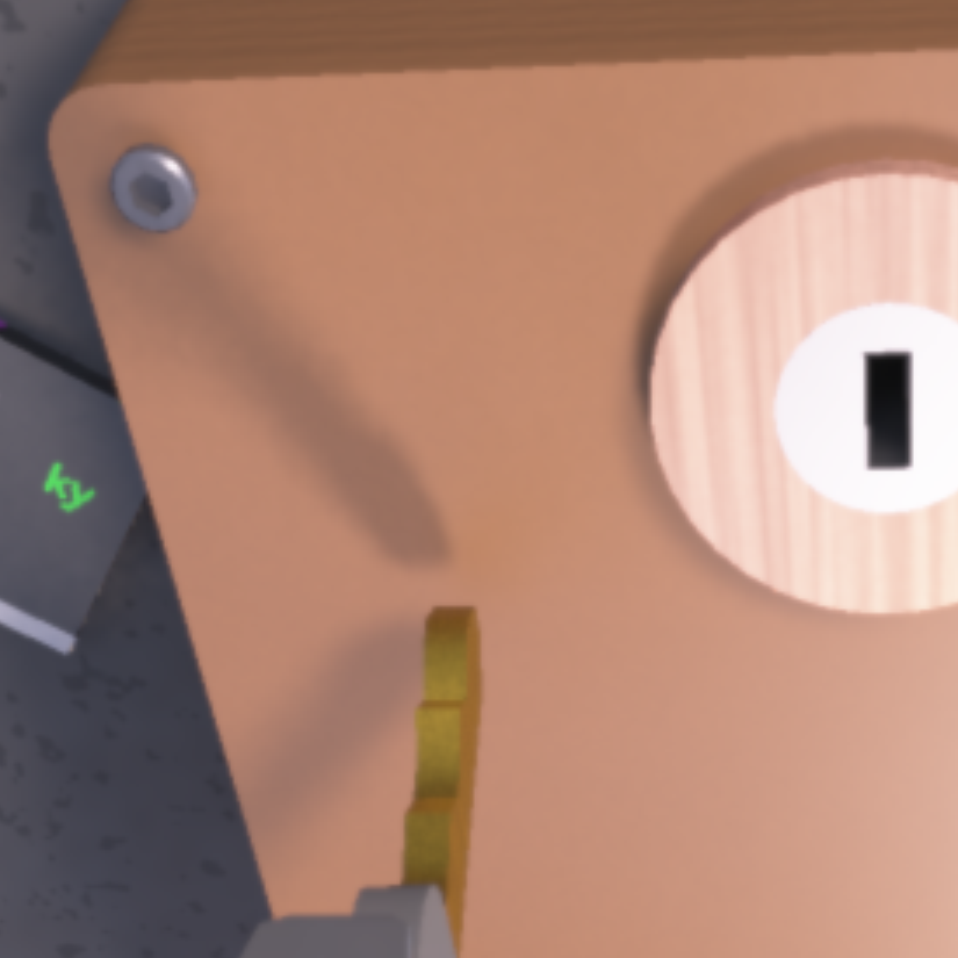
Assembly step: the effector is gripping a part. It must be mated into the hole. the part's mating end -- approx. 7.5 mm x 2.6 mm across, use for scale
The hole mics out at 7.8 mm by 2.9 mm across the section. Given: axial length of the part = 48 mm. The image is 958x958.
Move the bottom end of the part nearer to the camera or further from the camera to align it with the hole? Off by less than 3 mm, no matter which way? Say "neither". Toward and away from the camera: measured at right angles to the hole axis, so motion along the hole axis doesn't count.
Nearer
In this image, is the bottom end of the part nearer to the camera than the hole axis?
No
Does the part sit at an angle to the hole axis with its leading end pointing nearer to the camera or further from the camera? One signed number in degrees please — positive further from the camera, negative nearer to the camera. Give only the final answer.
-10
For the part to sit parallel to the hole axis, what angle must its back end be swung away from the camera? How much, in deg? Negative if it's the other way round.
-10
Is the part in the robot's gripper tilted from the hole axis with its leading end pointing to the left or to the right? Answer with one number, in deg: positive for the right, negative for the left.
-3
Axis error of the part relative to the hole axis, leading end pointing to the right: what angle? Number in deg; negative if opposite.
-3
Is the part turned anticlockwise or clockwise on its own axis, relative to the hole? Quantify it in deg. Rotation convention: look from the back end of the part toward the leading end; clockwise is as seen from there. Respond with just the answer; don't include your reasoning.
2 degrees clockwise
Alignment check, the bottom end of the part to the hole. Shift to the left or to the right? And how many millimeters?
25 mm right
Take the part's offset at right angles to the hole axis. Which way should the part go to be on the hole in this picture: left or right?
right
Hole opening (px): [888, 411]
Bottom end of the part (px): [457, 619]
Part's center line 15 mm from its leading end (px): [440, 797]
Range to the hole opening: 13.3 cm
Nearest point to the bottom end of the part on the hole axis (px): [888, 424]
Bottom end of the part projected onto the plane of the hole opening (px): [460, 605]
